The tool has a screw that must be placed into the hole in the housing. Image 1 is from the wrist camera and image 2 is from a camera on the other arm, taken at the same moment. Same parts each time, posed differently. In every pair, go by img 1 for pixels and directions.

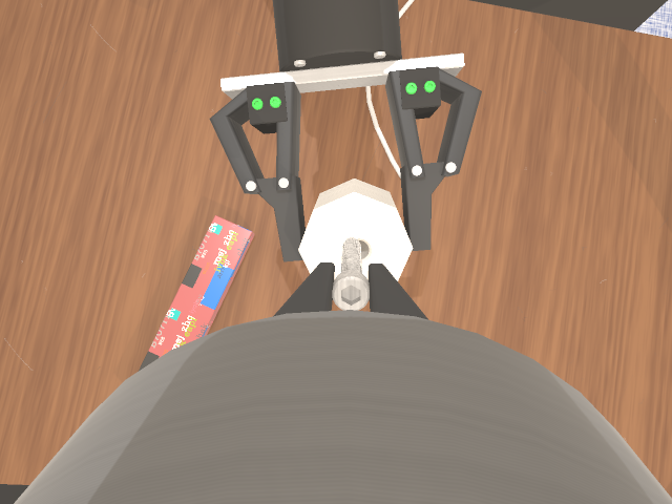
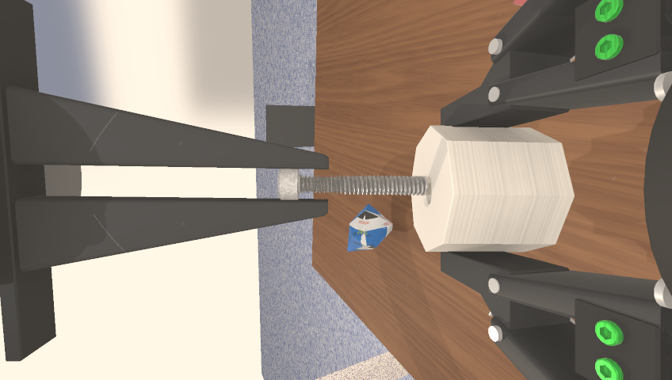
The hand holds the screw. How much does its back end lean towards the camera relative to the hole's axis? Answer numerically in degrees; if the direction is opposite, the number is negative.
0
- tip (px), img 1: [351, 246]
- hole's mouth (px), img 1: [358, 250]
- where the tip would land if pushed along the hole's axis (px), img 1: [351, 244]

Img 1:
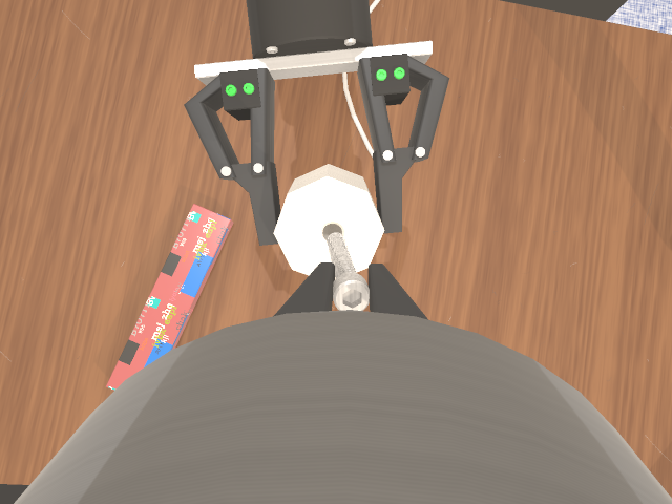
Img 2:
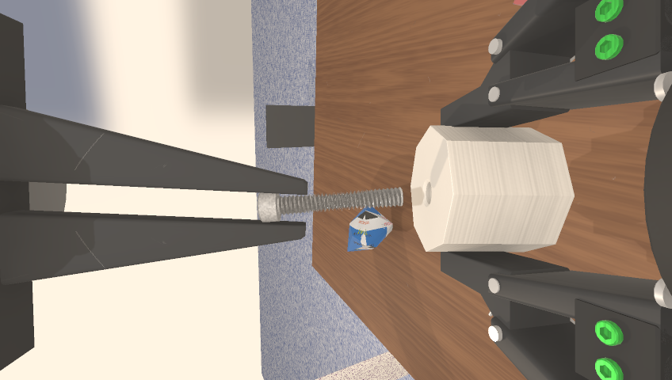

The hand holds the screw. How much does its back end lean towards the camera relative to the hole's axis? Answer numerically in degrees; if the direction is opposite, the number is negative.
-3
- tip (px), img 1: [335, 240]
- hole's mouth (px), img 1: [332, 233]
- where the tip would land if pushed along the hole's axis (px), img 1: [335, 233]

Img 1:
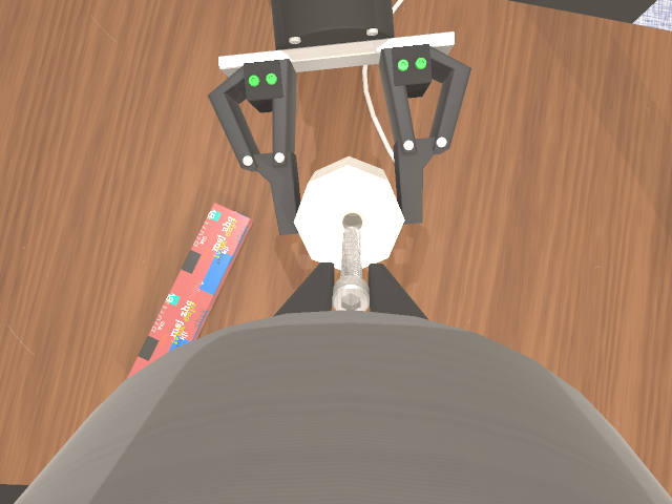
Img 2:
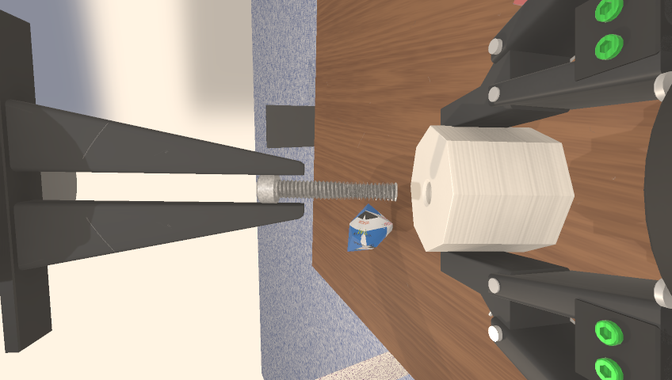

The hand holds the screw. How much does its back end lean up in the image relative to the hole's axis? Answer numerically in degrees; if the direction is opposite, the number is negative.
-8
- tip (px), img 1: [352, 234]
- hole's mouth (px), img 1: [352, 223]
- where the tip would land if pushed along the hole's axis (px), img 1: [352, 227]

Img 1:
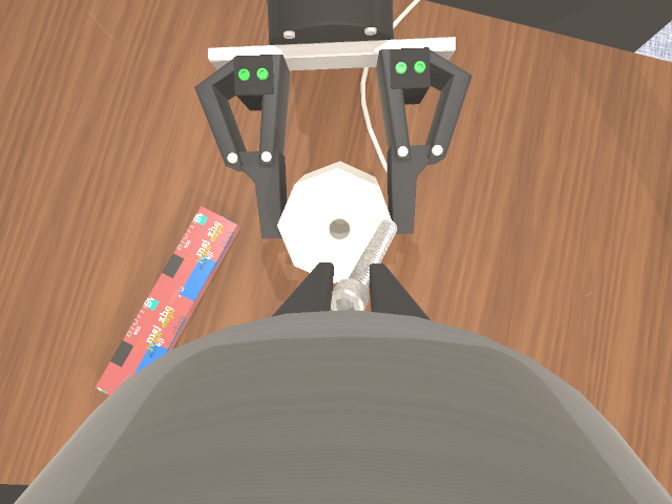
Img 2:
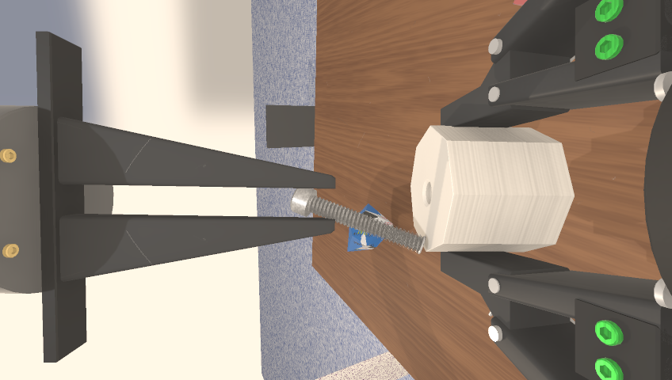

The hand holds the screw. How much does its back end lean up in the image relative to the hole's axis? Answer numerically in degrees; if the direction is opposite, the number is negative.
-16
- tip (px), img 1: [388, 227]
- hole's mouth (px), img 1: [339, 229]
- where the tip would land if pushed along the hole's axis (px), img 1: [388, 226]

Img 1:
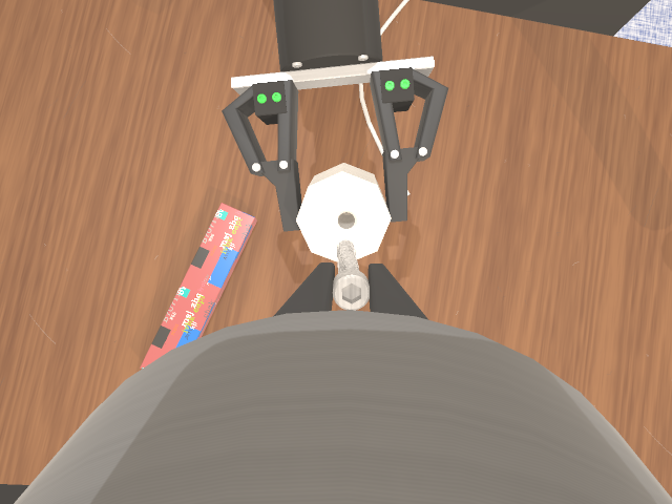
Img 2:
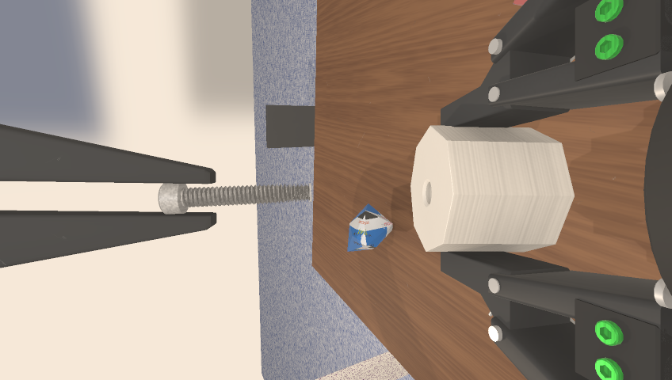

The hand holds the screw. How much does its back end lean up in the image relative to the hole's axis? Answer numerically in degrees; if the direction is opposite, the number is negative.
2
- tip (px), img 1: [345, 248]
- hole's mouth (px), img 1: [346, 221]
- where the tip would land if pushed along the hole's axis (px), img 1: [347, 223]
